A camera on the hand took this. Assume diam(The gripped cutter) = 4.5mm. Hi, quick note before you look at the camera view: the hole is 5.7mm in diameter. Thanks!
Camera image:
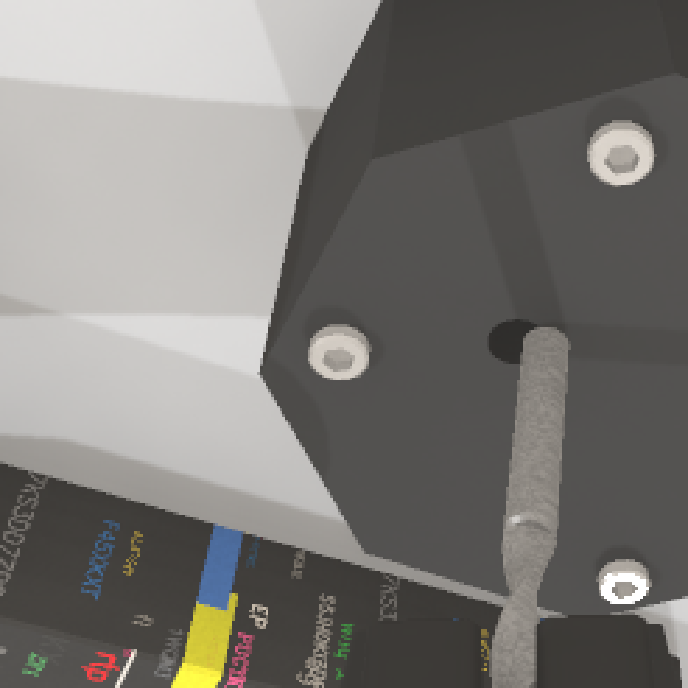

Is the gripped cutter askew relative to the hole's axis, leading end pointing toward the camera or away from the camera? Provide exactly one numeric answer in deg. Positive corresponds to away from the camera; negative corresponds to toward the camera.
-1
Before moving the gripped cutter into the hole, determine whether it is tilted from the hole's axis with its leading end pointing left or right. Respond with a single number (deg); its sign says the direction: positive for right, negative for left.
5
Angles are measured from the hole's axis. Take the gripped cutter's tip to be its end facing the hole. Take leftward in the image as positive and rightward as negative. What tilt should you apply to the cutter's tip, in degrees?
5°
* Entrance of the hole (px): (516,341)
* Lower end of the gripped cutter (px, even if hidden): (546,341)
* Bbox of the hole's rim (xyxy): [487, 319, 545, 363]
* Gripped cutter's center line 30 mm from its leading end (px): (525,587)
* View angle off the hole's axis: 40°
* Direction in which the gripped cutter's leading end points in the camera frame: [0.04, -0.60, 0.80]
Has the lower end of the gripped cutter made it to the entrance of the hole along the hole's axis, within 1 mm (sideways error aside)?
Yes
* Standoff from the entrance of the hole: 0.03 cm
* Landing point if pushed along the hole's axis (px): (546,339)
